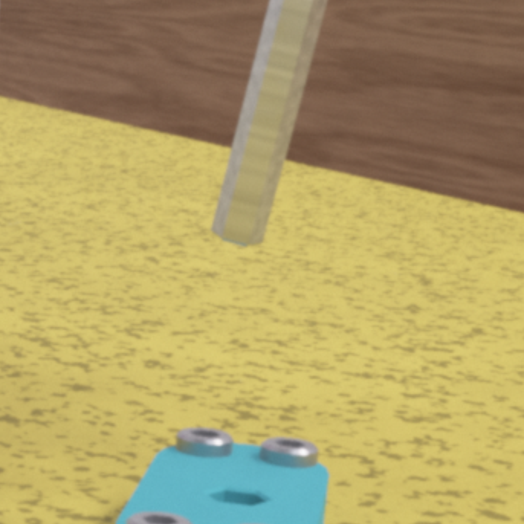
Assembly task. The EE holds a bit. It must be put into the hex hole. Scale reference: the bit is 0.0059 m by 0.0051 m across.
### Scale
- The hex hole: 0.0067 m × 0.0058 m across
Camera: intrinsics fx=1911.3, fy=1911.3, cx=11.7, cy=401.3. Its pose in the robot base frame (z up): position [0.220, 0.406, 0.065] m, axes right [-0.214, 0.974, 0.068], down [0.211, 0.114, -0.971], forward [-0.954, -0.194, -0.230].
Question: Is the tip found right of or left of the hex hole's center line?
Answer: Left

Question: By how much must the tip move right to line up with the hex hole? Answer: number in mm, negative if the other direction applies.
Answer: +2.9

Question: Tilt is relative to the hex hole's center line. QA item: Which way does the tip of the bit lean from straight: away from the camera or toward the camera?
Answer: The tip leans 4.6° away from the camera.

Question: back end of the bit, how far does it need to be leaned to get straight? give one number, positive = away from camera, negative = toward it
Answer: +4.6°

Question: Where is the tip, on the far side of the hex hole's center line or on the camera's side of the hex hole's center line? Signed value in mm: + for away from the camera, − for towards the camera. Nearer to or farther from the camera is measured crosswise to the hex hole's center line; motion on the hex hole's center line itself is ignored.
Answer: +9.6

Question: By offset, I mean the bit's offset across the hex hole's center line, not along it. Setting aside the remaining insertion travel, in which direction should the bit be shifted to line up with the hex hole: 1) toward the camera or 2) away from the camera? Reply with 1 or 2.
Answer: 1

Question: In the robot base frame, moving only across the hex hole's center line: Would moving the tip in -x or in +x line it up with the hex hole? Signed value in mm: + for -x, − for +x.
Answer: -9.3

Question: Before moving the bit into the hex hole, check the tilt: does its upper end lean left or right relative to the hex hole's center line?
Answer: Right

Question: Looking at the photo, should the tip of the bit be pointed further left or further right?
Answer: It should be pointed further right.

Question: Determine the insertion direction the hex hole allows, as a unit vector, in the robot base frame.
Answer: [0.00, 0.00, -1.00]

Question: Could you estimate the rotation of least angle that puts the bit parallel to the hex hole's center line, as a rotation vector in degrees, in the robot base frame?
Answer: [9, -4, 0]

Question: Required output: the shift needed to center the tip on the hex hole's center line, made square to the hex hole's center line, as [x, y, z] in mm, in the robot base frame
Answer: [9.3, 3.7, 0.0]
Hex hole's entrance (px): (237, 495)
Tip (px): (235, 239)
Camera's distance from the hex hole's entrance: 20.9 cm
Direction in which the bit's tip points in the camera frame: [-0.21, 0.92, 0.32]
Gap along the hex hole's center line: 26.5 mm
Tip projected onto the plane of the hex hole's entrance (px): (213, 470)
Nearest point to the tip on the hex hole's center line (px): (261, 254)
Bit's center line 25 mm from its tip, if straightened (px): (257, 9)
